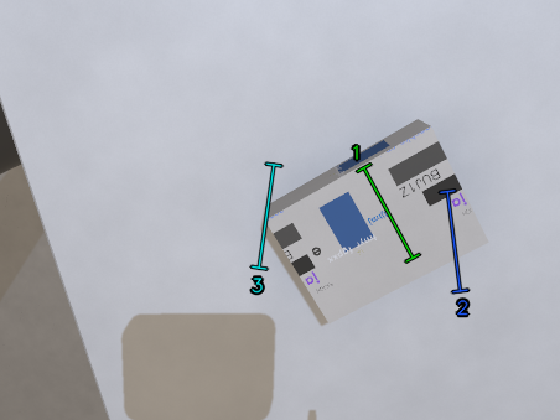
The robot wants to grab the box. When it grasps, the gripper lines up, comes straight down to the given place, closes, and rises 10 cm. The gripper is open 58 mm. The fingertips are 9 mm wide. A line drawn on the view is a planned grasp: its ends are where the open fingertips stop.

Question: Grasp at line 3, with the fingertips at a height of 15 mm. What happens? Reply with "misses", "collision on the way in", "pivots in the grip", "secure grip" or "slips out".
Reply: slips out
